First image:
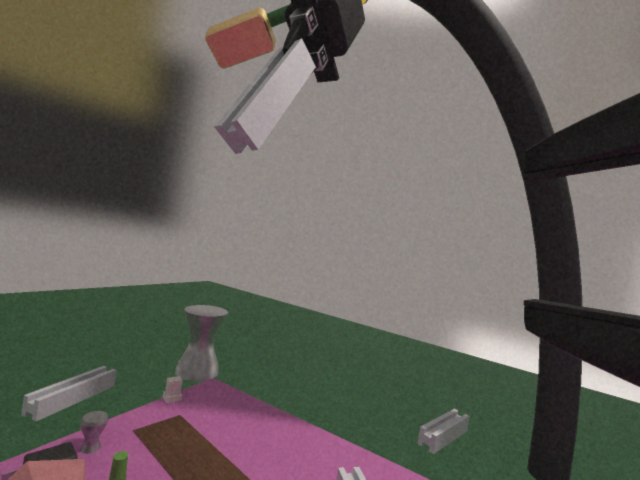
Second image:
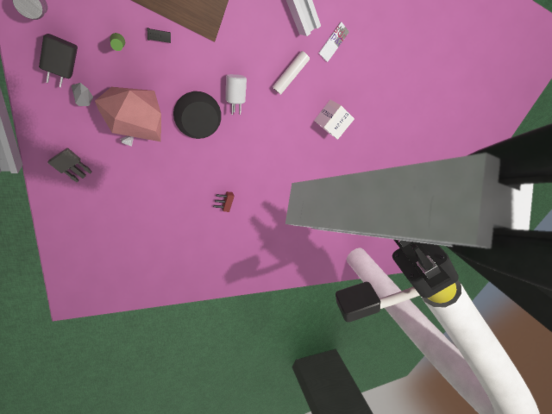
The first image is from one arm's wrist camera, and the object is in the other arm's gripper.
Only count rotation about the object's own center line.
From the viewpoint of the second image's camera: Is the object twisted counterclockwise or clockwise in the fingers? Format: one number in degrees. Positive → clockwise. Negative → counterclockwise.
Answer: 10

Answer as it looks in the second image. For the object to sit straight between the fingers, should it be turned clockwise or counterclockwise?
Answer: counterclockwise

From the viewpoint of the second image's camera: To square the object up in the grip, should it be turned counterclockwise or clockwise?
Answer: counterclockwise

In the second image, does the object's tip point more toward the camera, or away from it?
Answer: away
